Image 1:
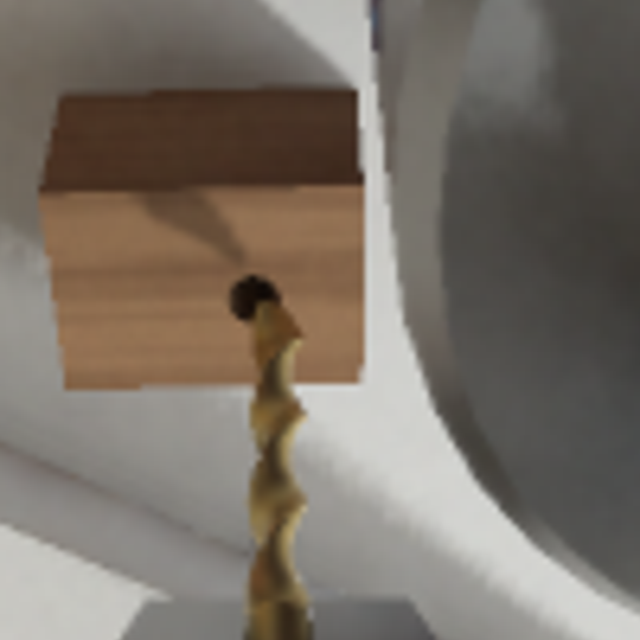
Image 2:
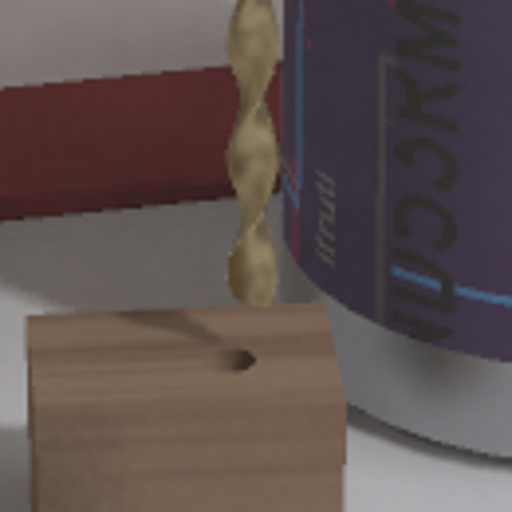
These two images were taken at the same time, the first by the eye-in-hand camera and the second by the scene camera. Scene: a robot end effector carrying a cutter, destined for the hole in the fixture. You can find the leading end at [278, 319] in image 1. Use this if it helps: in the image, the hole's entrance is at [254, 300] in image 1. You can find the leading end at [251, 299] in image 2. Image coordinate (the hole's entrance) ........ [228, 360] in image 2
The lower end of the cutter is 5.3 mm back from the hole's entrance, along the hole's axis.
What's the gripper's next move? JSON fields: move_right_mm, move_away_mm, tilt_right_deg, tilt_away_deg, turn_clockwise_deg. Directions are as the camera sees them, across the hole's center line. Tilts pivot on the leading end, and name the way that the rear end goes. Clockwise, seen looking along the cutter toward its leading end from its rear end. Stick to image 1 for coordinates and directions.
{"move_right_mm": -2.1, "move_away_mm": 1.3, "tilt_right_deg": 0, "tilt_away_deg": 0, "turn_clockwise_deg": 0}
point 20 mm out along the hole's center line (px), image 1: [251, 434]
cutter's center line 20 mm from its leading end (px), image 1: [278, 461]
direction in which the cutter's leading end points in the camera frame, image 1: [0.00, -0.70, 0.72]
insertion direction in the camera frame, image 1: [0.00, -0.70, 0.72]
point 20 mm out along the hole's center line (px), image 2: [228, 154]
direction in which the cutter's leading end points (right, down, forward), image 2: [0.07, 0.86, 0.50]
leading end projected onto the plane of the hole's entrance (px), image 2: [251, 352]
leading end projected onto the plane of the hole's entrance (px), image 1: [278, 286]

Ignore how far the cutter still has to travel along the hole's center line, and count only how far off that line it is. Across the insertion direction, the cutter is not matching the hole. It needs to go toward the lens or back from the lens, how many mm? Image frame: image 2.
Toward the lens, 1.4 mm.

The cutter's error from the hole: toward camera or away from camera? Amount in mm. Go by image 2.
Away from camera, 1.4 mm.
